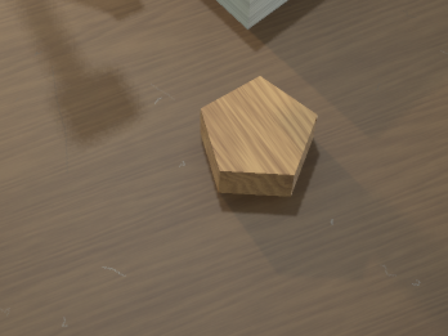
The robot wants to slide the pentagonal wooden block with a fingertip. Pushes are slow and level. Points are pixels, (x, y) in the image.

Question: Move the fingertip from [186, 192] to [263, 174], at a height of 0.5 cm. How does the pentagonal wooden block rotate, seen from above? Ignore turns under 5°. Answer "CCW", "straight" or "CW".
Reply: CCW
